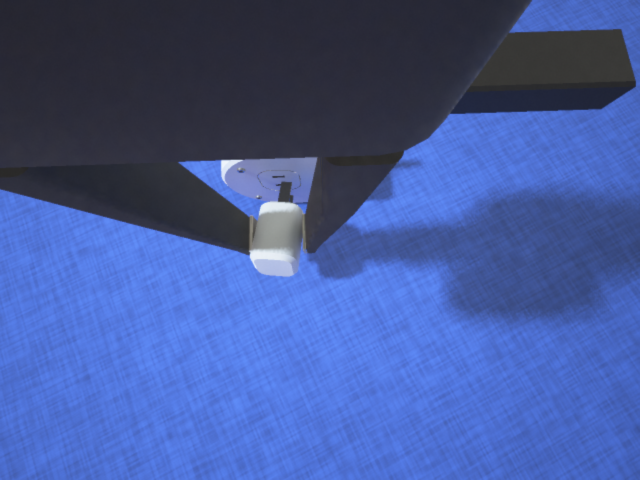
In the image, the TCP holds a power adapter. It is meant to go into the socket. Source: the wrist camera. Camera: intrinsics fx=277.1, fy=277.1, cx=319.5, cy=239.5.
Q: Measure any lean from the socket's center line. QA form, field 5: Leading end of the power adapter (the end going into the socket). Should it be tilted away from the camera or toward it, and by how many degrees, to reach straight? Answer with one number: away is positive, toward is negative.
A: -17°

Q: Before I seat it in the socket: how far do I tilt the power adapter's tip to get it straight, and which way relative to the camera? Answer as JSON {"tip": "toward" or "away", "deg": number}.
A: {"tip": "toward", "deg": 17}

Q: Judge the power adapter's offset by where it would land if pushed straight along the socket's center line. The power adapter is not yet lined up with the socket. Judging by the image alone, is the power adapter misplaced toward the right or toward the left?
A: Toward the right

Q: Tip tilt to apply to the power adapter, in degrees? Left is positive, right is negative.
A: +9°

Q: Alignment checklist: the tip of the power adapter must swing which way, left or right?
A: left
